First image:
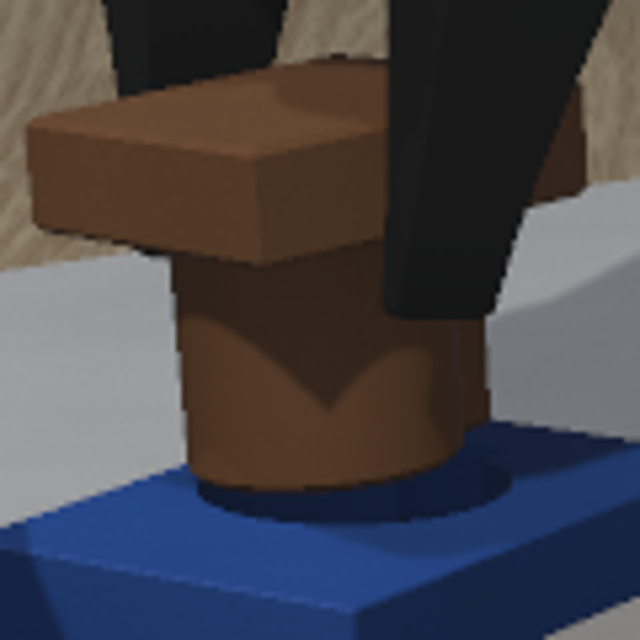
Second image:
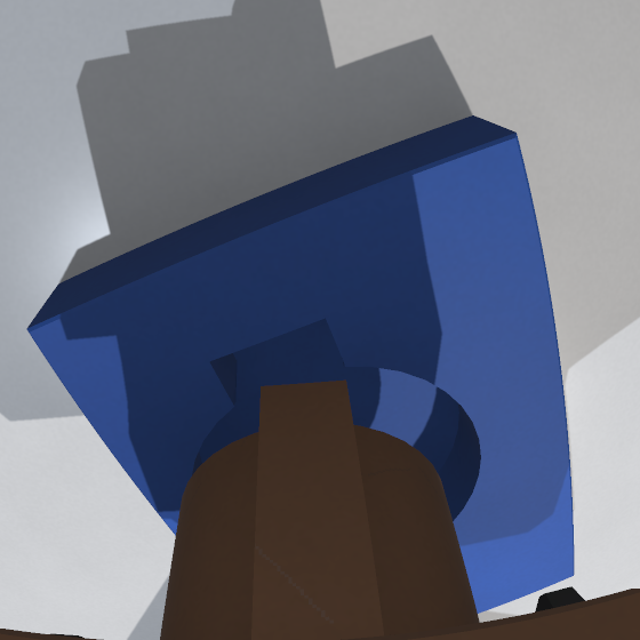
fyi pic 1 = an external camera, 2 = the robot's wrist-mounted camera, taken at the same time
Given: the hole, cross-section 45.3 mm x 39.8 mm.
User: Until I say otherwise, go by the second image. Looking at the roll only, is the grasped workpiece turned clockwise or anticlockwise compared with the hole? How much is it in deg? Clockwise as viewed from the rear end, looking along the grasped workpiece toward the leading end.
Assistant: clockwise, 17°
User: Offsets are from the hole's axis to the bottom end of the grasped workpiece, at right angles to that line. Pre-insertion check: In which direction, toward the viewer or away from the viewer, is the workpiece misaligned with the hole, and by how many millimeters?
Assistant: Away from the viewer, 1.2 mm
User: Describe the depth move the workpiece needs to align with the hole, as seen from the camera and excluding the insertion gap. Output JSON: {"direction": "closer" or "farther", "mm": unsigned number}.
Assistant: {"direction": "closer", "mm": 1.2}
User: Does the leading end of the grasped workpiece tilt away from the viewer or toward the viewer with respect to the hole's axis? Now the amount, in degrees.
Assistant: toward, 3°
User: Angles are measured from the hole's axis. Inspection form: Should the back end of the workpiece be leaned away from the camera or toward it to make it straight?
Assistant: The back end should be leaned 3° toward the camera.
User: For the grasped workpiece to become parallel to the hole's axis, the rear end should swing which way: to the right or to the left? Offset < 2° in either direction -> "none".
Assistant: right
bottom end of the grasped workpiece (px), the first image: [326, 460]
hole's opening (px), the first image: [354, 484]
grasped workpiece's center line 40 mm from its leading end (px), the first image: [301, 140]
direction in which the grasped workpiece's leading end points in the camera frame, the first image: [0.11, 0.92, 0.38]
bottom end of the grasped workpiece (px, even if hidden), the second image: [313, 513]
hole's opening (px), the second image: [339, 489]
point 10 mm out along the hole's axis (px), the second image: [349, 546]
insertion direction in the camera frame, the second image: [-0.04, -0.45, 0.89]
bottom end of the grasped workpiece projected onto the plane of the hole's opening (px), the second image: [311, 500]
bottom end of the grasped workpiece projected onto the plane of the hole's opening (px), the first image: [326, 480]
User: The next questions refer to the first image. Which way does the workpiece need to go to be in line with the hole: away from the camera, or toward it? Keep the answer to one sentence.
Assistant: It needs to go toward the camera.
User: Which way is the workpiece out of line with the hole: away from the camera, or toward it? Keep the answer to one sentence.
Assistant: It is out of line away from the camera.
